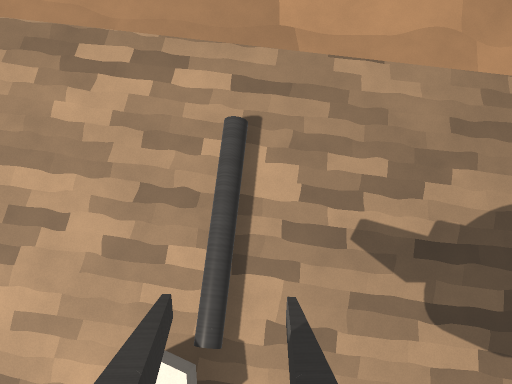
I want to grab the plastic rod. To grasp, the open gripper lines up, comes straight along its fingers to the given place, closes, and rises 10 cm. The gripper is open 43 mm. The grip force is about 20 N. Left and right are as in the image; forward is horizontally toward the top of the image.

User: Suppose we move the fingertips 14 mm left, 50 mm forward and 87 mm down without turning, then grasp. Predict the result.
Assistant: The fingers miss it, and close on air.

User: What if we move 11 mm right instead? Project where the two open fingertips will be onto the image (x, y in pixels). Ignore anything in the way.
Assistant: [202, 304] and [316, 307]

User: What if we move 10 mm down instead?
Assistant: [177, 304] and [284, 307]
